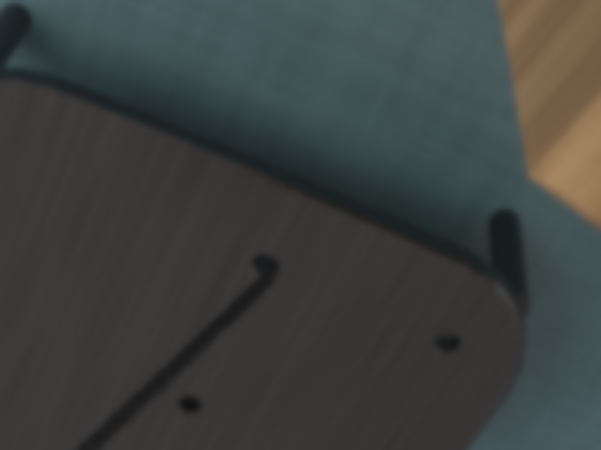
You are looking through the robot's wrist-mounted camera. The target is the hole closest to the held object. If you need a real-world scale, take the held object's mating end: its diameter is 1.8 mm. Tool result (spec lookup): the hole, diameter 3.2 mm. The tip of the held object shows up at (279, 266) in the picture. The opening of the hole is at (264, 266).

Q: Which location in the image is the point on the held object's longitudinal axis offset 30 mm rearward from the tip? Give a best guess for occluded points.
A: (124, 414)
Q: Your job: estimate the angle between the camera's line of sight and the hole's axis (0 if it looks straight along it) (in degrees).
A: 35°
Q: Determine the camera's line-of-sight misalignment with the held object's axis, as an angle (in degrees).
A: 49°
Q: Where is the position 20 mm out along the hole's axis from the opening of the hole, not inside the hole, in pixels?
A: (246, 361)
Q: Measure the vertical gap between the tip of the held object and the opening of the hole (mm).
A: 10.3 mm
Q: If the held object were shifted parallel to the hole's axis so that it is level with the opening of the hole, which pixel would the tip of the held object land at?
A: (287, 221)
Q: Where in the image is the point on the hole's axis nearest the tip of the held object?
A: (255, 313)
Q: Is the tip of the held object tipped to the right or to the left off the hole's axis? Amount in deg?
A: Right, 27°
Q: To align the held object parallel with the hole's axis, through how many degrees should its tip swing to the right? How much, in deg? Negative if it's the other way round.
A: -27
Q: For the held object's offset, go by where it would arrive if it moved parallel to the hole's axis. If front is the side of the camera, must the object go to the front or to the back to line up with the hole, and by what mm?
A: To the back, 7.5 mm.
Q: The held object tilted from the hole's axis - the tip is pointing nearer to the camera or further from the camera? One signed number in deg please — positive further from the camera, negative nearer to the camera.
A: -9
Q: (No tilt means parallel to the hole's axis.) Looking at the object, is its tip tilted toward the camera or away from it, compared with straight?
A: toward
